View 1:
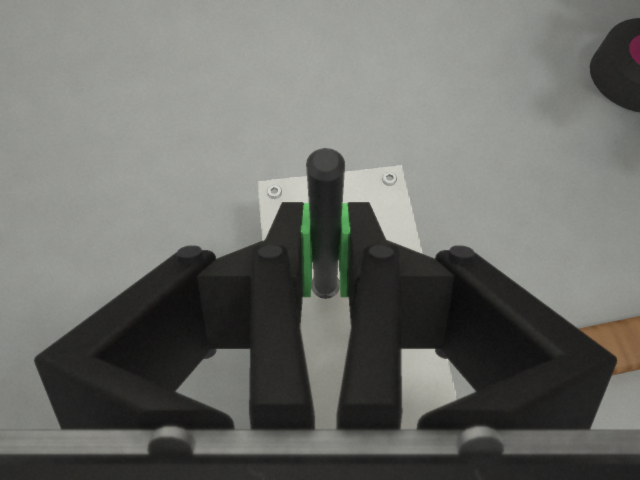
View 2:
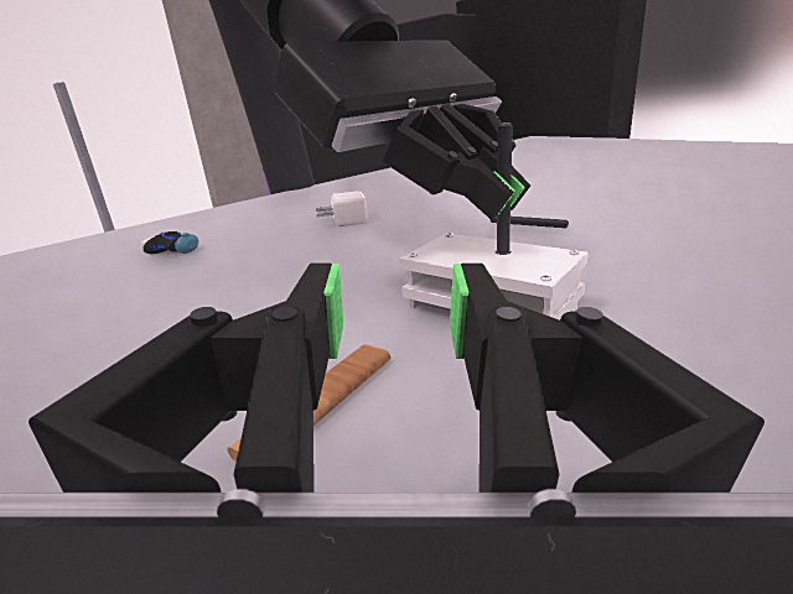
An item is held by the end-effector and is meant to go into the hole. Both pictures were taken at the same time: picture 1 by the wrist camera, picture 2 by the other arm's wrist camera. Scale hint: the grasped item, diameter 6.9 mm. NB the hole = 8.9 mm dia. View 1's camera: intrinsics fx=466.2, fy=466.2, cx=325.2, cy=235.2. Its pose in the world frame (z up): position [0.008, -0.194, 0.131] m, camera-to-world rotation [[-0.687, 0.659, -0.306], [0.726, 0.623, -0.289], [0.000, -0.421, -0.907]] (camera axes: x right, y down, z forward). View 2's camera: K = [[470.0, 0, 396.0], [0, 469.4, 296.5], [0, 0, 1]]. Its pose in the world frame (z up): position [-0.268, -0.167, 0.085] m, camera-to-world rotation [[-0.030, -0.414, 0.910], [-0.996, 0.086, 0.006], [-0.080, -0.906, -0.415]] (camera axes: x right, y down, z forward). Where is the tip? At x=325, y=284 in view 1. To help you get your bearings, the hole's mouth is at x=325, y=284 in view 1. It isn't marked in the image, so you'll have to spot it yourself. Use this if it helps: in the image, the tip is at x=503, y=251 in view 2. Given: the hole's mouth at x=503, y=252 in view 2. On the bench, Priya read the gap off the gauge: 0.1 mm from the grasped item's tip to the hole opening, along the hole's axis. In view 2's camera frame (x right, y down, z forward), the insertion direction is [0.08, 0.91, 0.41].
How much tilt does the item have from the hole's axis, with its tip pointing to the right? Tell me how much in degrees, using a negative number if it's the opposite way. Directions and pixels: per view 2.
0
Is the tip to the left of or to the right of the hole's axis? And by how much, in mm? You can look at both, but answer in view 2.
0.0 mm
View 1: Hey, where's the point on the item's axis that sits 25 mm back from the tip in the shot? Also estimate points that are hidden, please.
x=325, y=252
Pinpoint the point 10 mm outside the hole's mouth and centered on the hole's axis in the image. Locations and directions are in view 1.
x=325, y=273
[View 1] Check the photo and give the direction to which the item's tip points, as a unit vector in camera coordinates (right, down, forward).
[0.00, 0.42, 0.91]
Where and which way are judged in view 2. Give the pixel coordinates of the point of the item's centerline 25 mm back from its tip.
x=503, y=206
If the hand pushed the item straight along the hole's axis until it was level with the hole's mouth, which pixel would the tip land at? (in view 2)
x=503, y=252
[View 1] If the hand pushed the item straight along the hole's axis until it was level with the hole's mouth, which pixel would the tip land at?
x=325, y=284
